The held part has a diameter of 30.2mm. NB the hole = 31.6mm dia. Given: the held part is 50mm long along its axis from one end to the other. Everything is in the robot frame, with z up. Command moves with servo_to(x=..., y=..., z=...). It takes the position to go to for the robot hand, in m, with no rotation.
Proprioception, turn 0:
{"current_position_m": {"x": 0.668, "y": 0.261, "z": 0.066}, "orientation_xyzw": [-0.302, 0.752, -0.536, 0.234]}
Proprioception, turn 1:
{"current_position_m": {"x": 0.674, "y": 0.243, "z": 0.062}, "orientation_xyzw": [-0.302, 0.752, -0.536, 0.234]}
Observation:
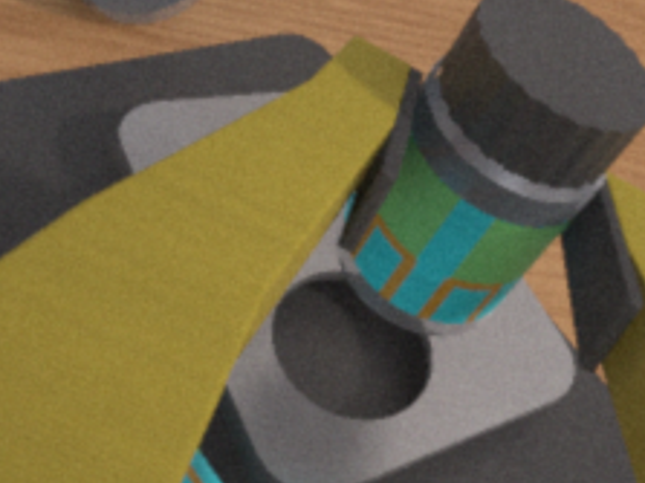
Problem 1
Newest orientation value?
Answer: [-0.302, 0.752, -0.536, 0.234]
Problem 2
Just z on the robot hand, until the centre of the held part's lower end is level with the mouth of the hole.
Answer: servo_to(x=0.674, y=0.243, z=0.037)
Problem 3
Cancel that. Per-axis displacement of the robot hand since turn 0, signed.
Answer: {"x": 0.006, "y": -0.018, "z": -0.004}
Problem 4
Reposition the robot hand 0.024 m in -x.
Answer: servo_to(x=0.650, y=0.243, z=0.062)
